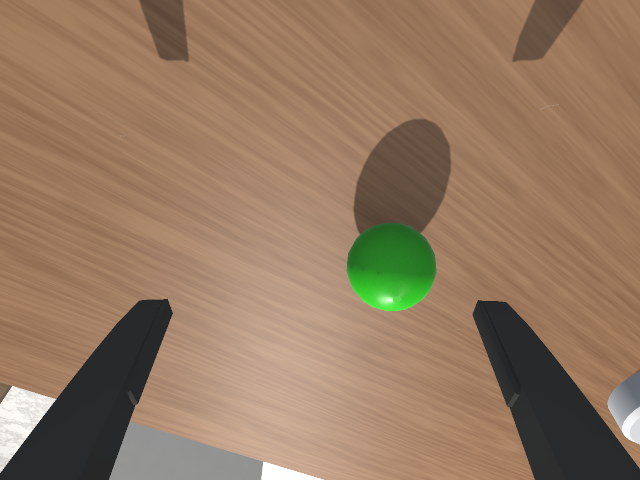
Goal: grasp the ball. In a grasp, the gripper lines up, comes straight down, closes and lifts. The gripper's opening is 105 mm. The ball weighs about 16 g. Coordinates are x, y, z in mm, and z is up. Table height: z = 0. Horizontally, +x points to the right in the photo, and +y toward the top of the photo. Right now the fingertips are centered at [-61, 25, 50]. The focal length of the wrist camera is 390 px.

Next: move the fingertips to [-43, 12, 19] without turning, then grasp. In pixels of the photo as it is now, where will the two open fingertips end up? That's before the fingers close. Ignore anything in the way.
[241, 270] and [486, 271]

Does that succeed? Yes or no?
Yes

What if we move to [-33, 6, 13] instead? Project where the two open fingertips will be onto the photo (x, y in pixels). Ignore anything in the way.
[267, 270] and [500, 271]

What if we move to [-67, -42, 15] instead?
[209, 338] and [409, 339]

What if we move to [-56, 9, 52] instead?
[193, 339] and [477, 341]

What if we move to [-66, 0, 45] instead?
[175, 337] and [439, 338]
